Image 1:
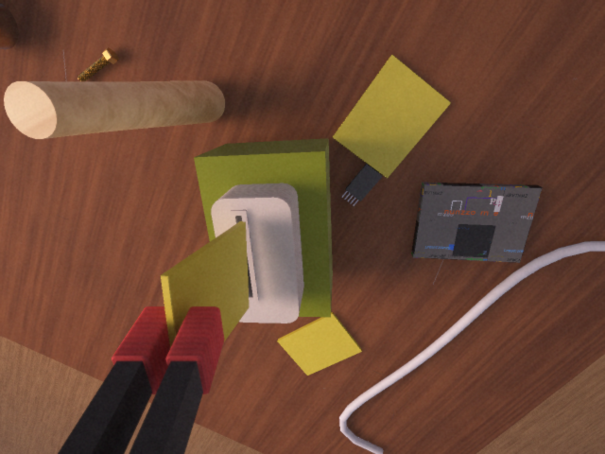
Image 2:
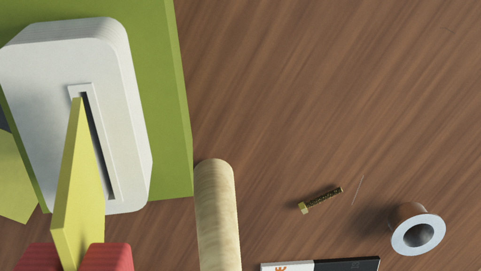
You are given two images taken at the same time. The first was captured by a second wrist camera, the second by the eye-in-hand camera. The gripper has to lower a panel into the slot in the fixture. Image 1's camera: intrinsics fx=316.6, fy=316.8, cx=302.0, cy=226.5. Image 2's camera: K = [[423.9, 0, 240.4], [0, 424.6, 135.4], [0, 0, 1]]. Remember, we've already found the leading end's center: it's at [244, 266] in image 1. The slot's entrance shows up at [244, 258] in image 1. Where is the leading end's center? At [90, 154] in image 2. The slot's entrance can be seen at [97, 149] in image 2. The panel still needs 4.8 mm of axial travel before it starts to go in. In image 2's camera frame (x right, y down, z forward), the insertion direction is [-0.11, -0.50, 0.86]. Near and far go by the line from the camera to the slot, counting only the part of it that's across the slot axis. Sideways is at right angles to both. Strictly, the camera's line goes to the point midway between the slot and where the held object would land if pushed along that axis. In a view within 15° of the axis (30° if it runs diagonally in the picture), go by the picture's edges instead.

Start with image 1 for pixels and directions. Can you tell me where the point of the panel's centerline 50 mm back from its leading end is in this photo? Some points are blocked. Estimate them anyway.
[186, 325]
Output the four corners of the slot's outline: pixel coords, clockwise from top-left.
[235, 215], [241, 215], [253, 297], [247, 297]
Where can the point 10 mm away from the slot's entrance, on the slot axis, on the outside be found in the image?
[238, 268]
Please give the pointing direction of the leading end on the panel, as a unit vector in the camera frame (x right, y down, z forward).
[0.23, -0.30, 0.93]
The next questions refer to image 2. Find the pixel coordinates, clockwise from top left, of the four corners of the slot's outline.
[76, 92], [86, 91], [115, 199], [107, 200]
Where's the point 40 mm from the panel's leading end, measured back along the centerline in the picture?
[83, 239]
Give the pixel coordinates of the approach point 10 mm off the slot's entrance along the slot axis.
[92, 165]
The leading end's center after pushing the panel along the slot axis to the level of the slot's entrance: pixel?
[93, 146]
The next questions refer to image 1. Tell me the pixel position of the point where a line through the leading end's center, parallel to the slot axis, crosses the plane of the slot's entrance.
[247, 261]
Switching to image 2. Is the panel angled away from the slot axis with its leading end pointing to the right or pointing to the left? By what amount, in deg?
Left, 9°
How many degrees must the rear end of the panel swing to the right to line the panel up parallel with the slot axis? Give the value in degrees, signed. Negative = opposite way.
-9
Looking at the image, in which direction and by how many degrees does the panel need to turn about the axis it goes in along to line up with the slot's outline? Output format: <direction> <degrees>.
counterclockwise 4
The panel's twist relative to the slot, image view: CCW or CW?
CW
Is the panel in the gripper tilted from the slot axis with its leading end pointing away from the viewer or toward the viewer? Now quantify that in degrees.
Toward, 1°
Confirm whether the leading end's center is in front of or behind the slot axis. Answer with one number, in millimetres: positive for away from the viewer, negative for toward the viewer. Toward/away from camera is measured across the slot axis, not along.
-0.6
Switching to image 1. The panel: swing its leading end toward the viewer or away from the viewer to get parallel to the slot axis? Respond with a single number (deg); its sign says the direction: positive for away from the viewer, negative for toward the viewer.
0
